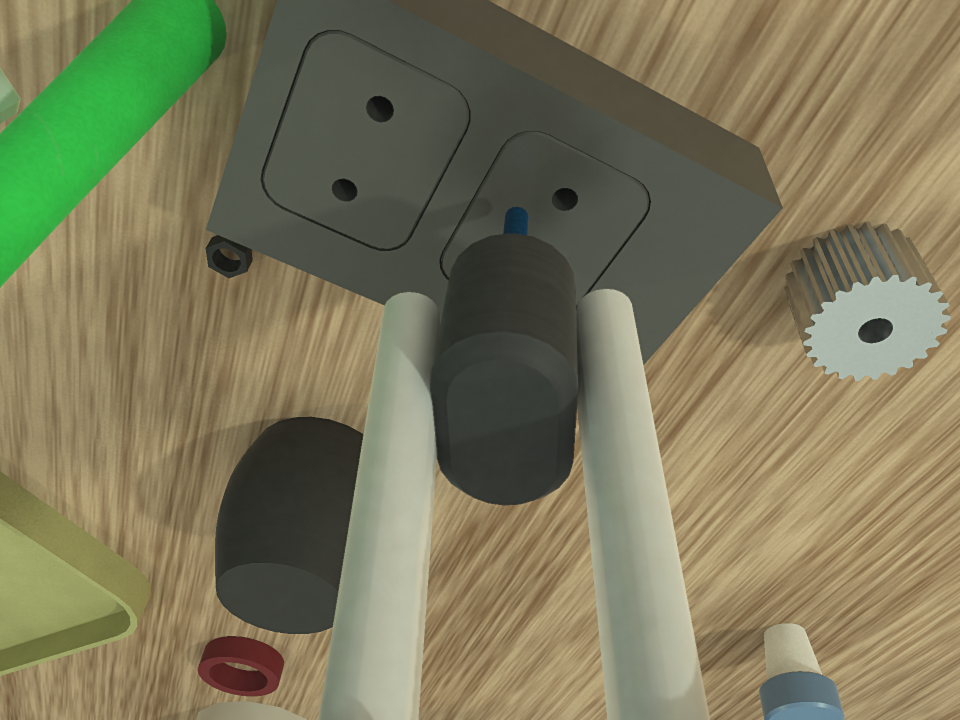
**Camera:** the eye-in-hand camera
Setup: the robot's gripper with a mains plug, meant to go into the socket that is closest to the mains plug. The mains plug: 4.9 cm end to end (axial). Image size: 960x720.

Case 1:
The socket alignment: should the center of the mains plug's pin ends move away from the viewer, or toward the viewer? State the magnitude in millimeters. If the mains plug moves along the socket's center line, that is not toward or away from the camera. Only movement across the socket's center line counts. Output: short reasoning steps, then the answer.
Tip at [516, 258], socket at [540, 235]
Gap along the axis ≈ 7.7 mm
Pushed straight in, it lands at [518, 236]
Its miss has a component of 1.9 px away from the viewer
Scale that way ≈ 4.2 px/mm
Offset = 1.9 / 4.2 = 0.5 mm
Final answer: 0.5 mm toward

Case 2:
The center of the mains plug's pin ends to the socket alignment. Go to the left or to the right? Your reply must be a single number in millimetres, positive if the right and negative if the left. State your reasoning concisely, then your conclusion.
Tip at [516, 258], socket at [540, 235]
Gap along the axis ≈ 7.7 mm
Pushed straight in, it lands at [518, 236]
Its miss has a component of 22.5 px to the left
Scale that way ≈ 4.96 px/mm
Offset = 22.5 / 4.96 = 4.5 mm
Final answer: 4.5

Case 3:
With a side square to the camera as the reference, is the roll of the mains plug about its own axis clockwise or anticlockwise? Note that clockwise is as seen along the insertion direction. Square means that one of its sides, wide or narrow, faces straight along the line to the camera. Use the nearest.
anticlockwise

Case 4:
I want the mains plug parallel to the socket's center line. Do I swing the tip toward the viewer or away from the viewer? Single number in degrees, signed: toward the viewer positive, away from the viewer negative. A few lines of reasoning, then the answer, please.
If it were straight, the mains plug would be seen about 35° from end-on
It's seen about 33° from end-on
Its back end leans 35 - 33 = 2° toward the viewer, so its tip points away from the viewer
Final answer: 2

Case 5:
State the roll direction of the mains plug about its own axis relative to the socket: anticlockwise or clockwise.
anticlockwise

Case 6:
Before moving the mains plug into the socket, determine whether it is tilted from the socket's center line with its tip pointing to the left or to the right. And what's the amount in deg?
0°
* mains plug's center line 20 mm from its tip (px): [512, 320]
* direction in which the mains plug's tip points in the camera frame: [0.08, -0.64, 0.76]
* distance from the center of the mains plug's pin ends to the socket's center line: 4.6 mm
